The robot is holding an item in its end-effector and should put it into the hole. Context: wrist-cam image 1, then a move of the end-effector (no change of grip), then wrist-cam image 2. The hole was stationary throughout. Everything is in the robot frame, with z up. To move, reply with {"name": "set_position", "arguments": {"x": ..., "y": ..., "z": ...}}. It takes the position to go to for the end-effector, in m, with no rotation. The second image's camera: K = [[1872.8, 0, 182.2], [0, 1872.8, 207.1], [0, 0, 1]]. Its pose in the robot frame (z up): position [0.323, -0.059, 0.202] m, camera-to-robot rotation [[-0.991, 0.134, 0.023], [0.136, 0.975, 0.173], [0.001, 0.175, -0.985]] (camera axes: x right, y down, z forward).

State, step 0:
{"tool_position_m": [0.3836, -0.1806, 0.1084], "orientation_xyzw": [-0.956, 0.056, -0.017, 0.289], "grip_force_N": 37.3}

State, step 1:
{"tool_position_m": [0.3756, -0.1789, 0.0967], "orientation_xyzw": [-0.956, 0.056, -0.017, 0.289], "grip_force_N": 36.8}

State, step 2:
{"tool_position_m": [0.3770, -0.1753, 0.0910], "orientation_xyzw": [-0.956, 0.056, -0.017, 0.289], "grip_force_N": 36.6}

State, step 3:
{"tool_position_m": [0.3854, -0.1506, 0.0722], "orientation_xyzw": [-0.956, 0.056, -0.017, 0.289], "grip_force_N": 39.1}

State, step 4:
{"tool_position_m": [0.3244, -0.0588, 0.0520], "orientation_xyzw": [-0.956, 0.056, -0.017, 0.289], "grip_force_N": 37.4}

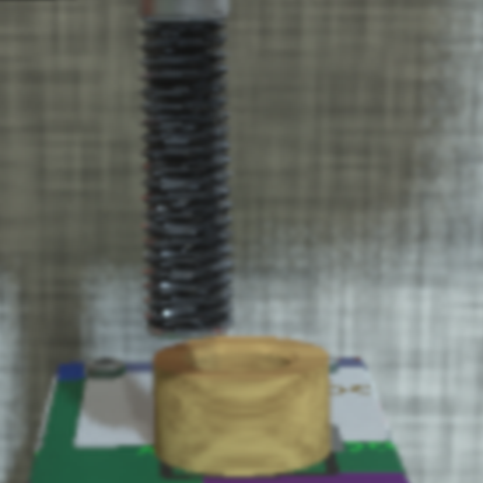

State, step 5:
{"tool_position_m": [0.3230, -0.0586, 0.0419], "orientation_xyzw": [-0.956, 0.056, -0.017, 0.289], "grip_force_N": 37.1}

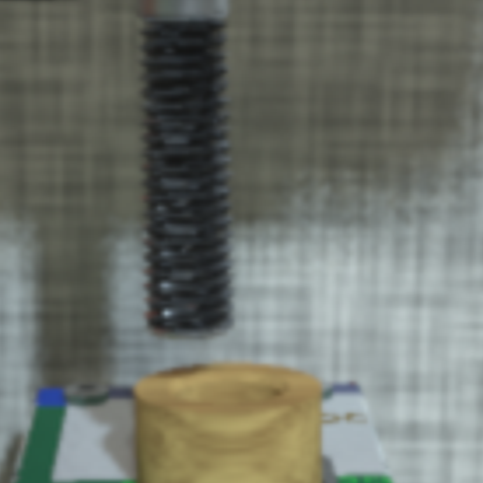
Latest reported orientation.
[-0.956, 0.056, -0.017, 0.289]
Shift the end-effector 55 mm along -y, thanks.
{"name": "set_position", "arguments": {"x": 0.3230, "y": -0.1136, "z": 0.0419}}
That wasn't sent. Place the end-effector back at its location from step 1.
{"name": "set_position", "arguments": {"x": 0.3756, "y": -0.1789, "z": 0.0967}}
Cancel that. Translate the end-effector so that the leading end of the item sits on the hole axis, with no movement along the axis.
{"name": "set_position", "arguments": {"x": 0.3198, "y": -0.0582, "z": 0.0419}}
